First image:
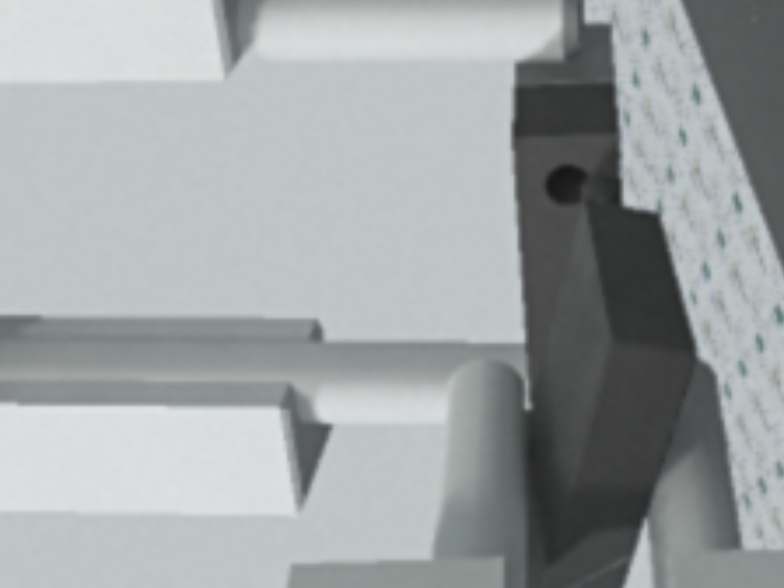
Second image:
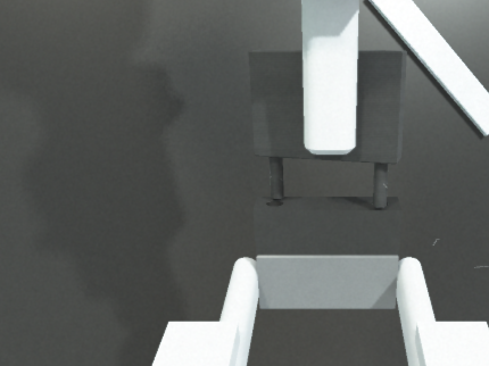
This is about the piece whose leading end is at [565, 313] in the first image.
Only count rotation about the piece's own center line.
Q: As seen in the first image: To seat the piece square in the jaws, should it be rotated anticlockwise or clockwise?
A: Anticlockwise
